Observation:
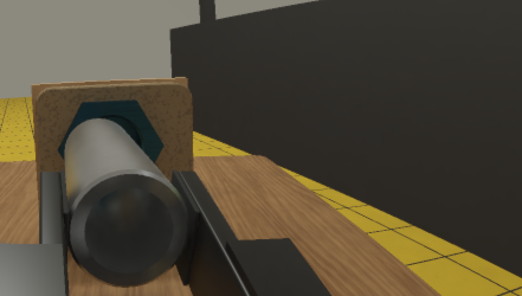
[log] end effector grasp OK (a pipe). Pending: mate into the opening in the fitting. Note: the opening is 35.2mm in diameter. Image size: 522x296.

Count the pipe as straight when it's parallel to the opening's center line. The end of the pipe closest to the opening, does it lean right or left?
It leans right.
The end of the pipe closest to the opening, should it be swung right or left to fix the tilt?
It should be swung left.
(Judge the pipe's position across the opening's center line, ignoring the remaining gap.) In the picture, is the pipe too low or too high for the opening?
It's too high in the picture.
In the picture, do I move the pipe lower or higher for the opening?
Move it lower in the picture.
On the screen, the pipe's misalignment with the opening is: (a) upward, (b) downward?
(a) upward
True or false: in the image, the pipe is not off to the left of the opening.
False
